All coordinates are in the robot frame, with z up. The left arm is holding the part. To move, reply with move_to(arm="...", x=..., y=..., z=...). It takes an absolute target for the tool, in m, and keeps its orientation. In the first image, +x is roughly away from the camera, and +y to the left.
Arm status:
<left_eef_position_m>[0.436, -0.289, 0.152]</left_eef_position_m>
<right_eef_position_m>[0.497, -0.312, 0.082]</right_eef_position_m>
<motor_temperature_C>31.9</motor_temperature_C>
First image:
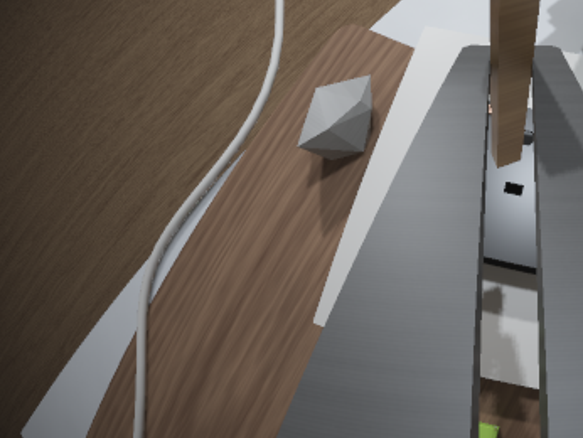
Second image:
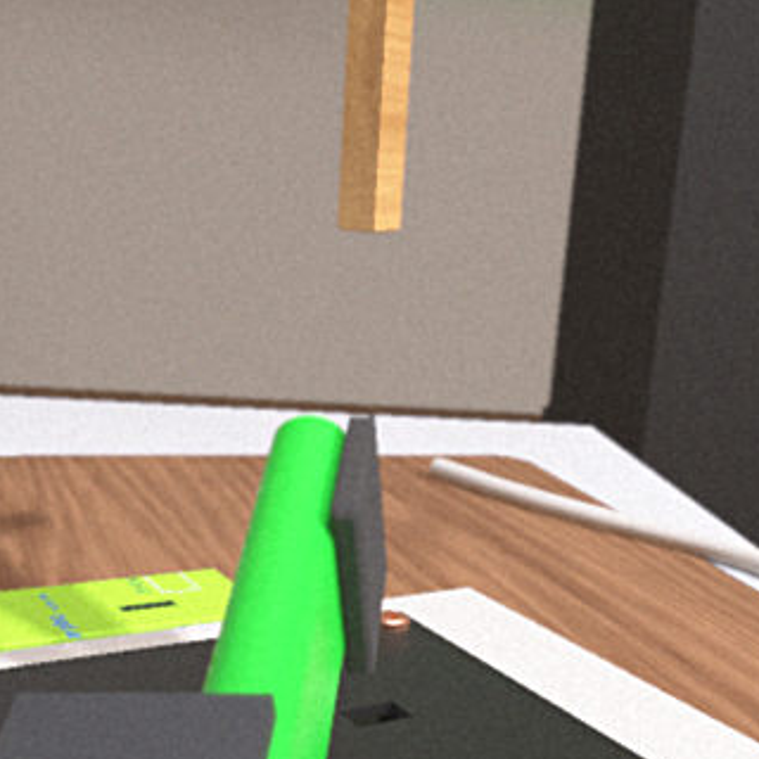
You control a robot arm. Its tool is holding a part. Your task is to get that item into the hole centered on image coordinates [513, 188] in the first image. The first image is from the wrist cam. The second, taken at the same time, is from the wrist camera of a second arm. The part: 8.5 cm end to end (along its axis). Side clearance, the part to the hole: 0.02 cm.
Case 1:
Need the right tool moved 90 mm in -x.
move_to(arm="right", x=0.407, y=-0.312, z=0.082)
